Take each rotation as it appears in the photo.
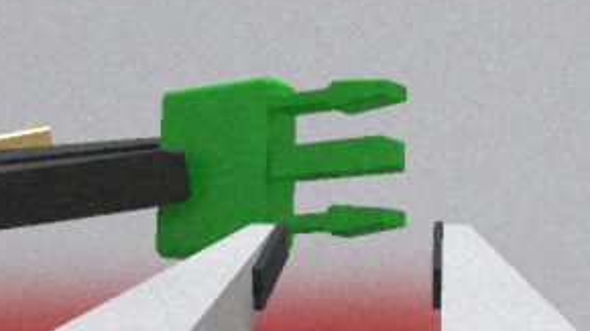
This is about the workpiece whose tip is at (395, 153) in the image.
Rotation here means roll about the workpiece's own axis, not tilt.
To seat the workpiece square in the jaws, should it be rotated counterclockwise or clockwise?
Counterclockwise

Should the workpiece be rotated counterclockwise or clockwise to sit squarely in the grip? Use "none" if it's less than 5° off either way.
Counterclockwise
